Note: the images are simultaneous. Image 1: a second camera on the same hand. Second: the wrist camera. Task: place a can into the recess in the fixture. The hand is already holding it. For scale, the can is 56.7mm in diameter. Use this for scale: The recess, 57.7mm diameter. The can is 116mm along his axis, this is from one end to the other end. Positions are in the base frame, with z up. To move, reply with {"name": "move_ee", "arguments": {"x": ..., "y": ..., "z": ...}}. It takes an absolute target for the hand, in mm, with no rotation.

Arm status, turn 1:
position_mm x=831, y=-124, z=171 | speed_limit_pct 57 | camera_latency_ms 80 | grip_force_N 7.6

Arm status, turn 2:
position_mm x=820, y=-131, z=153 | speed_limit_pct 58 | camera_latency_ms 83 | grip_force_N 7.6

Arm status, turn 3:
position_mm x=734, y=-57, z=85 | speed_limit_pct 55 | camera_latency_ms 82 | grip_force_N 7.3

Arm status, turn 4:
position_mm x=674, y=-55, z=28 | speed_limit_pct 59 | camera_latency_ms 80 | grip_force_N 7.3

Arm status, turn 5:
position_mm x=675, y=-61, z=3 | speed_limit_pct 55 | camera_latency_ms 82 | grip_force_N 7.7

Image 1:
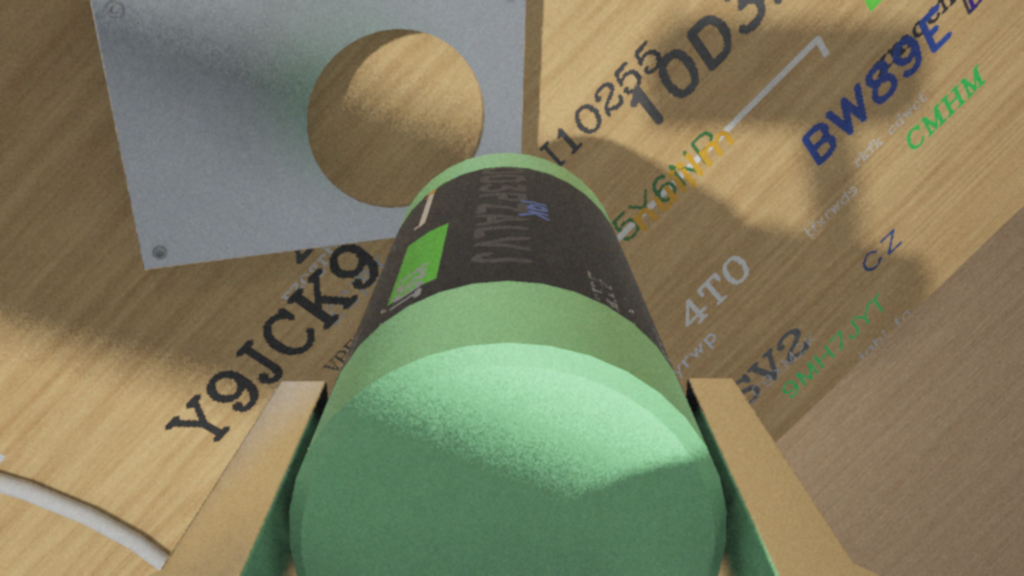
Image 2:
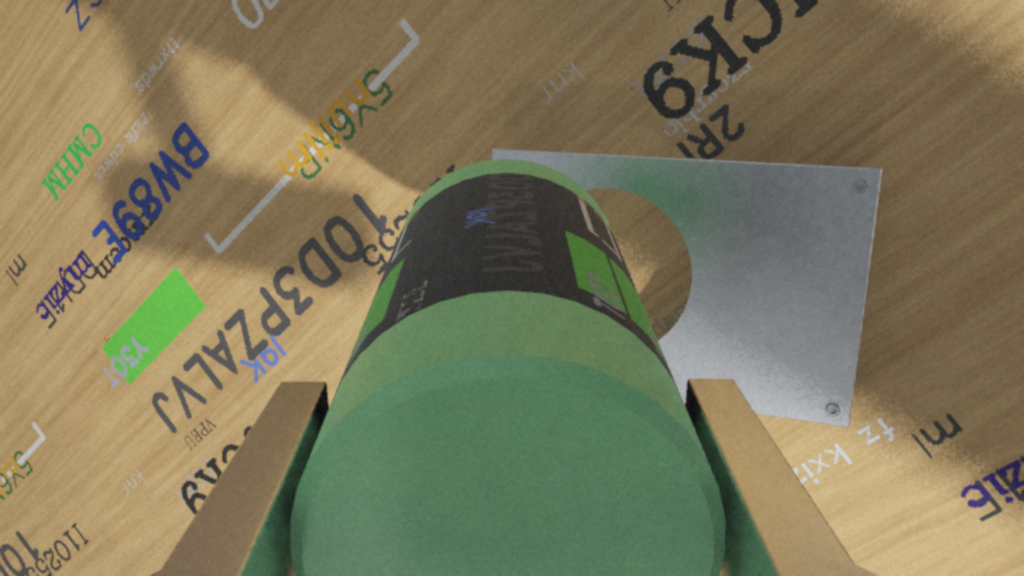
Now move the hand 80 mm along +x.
{"name": "move_ee", "arguments": {"x": 755, "y": -61, "z": 3}}
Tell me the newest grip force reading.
7.7 N
